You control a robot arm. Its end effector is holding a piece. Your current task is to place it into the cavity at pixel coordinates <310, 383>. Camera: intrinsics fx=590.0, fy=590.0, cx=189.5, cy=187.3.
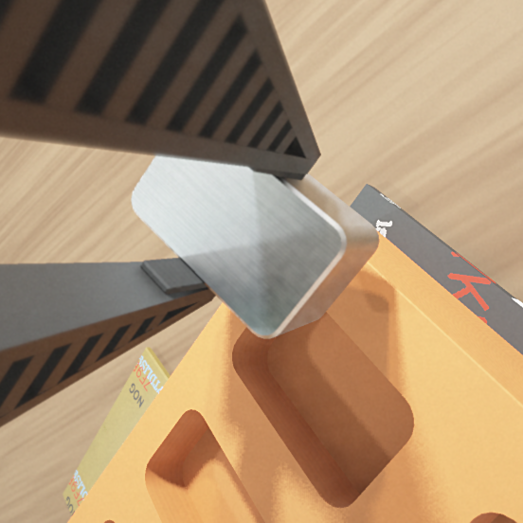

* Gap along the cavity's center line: 15.7 mm
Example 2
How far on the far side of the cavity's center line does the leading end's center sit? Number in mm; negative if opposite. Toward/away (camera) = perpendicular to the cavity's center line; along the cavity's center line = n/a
+4.3
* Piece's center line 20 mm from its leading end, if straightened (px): (212,199)
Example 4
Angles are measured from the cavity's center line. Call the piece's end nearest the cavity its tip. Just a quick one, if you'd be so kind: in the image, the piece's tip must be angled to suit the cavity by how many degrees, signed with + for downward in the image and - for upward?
+10°
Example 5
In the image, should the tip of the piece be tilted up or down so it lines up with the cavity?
down
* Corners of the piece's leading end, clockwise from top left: (242,123), (383,237), (311,324), (186,205)
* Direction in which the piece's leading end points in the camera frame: [0.52, 0.06, 0.85]
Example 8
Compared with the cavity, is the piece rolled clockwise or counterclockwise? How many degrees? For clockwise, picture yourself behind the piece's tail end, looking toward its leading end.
Clockwise, 2°
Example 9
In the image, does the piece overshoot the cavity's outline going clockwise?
Yes.
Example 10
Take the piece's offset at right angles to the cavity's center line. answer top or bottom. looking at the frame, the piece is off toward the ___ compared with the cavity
top
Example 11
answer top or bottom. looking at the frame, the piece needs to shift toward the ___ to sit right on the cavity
bottom
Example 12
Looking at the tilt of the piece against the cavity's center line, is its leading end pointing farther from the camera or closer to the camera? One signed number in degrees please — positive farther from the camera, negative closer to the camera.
+17
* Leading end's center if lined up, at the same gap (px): (265,382)
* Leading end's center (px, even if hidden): (275,220)
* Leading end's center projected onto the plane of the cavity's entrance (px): (316,233)
